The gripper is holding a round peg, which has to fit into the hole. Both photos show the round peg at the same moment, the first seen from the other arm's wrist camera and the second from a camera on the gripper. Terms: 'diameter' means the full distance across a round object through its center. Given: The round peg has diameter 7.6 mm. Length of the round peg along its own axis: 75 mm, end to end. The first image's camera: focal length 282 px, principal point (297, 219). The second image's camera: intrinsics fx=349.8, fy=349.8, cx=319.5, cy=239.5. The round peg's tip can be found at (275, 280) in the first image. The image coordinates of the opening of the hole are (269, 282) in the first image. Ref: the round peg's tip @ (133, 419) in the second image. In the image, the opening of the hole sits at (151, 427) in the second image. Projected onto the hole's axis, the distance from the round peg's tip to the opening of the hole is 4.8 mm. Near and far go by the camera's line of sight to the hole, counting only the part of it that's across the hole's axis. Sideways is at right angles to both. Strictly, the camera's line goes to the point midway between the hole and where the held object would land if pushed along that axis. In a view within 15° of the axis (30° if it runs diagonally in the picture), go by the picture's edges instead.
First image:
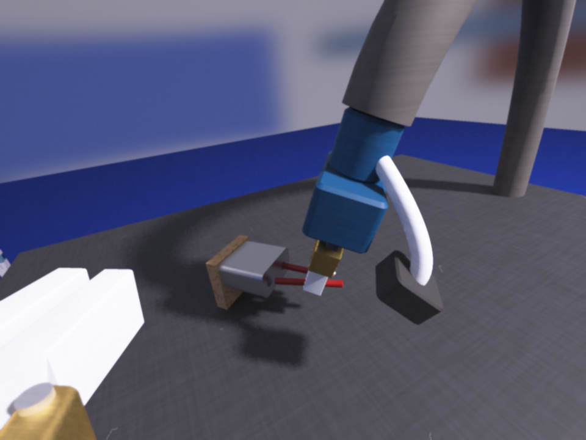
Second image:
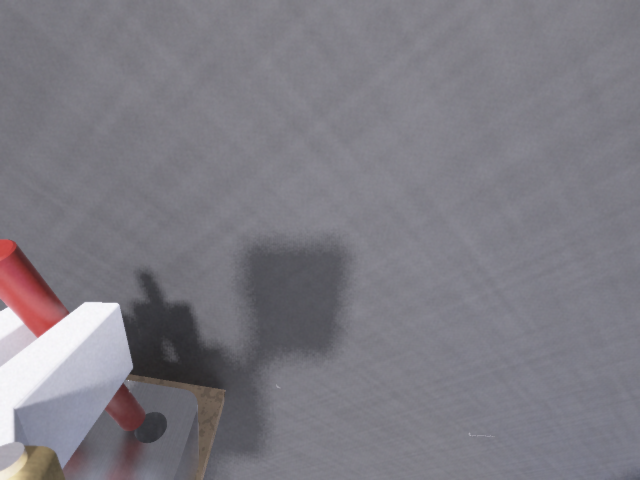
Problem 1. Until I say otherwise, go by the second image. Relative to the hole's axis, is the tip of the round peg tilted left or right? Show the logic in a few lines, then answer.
Tip at (133, 419)
50 mm back along its center line: (57, 329)
If it were straight, that would be at (107, 329)
The difference has a component of 50.0 px left
At about 5.2 px/mm, that's 50.0 / 5.2 = 9.6 mm
Its rear end leans asin(9.6 / 50) = 11° that way, so its tip points right
Answer: right

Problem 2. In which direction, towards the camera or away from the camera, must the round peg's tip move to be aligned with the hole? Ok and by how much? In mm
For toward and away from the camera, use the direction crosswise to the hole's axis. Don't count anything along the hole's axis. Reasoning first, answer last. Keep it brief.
The second image: tip at (133, 419), hole at (151, 427)
The first image: tip at (275, 280), hole at (269, 282)
Let g be the gap along the axis, d the offset away from the second image's camera, and s the offset to the right in the second image
s ≈ -4.2 mm
In the second image it looks 4.4 mm out along the axis: 0.4 g + 0.92 d + 0.03 s = 4.4
In the first image it looks 5.9 mm out along the axis: 0.89 g + 0.45 d - 0.07 s = 5.9
Solving: g = 4.9 mm, d = 2.8 mm
Answer: 2.8 mm towards

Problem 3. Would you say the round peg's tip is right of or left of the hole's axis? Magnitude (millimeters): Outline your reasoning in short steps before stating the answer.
Tip at (133, 419), hole at (151, 427)
Gap along the axis ≈ 4.8 mm
Pushed straight in, it lands at (135, 425)
Its miss has a component of 14.9 px left
Scale that way ≈ 3.54 px/mm
Offset = 14.9 / 3.54 = 4.2 mm
Answer: 4.2 mm left
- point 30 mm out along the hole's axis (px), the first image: (293, 288)
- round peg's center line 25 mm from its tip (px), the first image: (297, 281)
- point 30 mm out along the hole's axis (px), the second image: (141, 383)
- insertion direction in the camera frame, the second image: [-0.21, 0.75, 0.63]
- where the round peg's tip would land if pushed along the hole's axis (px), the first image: (271, 280)

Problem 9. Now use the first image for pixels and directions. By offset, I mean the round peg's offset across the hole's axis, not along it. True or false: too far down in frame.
False

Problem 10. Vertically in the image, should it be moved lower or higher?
Lower

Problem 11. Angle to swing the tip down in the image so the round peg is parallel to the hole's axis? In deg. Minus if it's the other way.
-10

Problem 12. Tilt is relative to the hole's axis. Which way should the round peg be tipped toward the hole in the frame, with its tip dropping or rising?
rising

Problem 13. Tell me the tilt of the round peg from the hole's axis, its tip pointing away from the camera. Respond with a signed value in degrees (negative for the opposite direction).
-8

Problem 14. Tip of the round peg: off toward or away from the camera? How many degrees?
Toward, 8°
